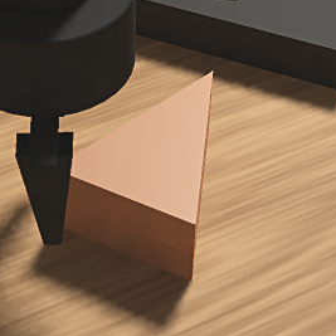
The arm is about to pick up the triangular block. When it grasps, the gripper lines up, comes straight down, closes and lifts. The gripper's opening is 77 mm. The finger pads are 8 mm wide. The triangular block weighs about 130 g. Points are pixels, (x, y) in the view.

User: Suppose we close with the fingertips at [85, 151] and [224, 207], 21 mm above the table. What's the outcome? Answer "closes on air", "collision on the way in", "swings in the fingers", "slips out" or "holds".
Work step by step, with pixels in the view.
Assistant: Way in: clear.
The fingers overlap it by 20 mm from their tips.
Width at the pads: 52 mm
Once gripped, the pads press on it about 20° from head-on.
Weight: about 130 g
Center of mass: [154, 180], 2 mm horizontally from the middle of where it's gripped
The pads can hold that.
Answer: holds
